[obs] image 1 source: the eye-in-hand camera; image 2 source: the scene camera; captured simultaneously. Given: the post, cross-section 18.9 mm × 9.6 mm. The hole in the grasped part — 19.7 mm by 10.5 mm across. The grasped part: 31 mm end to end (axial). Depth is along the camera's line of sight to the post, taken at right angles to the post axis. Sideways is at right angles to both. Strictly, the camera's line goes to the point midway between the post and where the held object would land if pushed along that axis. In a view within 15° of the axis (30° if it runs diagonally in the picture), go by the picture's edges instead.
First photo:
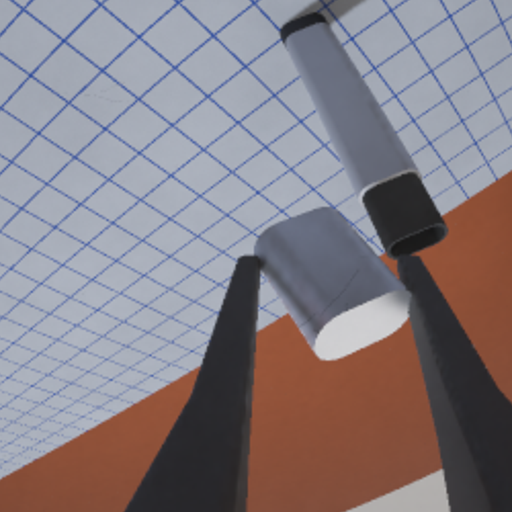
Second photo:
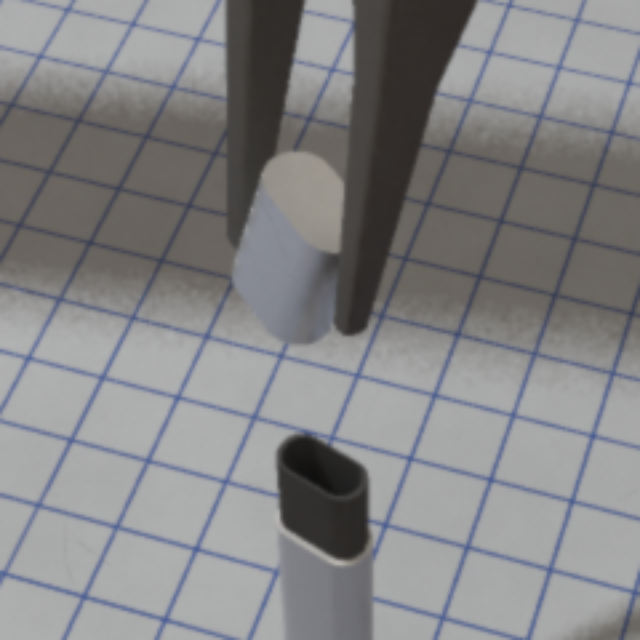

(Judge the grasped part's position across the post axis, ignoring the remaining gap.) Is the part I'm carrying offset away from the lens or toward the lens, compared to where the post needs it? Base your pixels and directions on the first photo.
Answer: It's offset toward the lens.

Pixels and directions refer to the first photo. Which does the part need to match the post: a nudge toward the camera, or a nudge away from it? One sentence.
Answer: It needs a nudge away from the camera.

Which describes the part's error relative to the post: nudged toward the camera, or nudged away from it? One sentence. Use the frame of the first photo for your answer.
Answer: It's nudged toward the camera.

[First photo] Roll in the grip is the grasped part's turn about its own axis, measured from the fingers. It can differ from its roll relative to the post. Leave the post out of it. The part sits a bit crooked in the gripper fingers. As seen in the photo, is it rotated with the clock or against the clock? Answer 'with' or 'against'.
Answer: against

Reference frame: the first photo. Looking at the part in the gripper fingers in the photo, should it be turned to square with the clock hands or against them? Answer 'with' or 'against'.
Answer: with

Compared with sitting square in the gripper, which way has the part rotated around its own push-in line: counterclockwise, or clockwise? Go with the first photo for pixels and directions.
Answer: It has rotated counterclockwise, by 5 degrees.

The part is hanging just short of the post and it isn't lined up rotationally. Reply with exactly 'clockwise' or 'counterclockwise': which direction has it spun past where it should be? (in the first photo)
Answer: clockwise

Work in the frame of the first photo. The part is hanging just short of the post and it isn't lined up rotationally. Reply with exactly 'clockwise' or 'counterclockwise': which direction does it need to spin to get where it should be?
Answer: counterclockwise

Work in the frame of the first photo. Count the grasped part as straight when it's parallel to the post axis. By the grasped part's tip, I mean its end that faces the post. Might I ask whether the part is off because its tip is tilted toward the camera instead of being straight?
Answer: No

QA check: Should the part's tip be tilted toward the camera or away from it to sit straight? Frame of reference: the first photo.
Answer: The tip should be tilted 4° toward the camera.

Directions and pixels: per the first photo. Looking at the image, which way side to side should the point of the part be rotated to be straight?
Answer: Right

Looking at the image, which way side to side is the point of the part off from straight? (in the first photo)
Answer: Left

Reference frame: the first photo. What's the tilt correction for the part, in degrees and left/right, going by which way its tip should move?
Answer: 14° right

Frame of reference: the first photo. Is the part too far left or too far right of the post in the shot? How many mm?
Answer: Left, 28 mm

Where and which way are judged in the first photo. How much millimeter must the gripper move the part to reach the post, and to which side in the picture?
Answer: 28 mm to the right
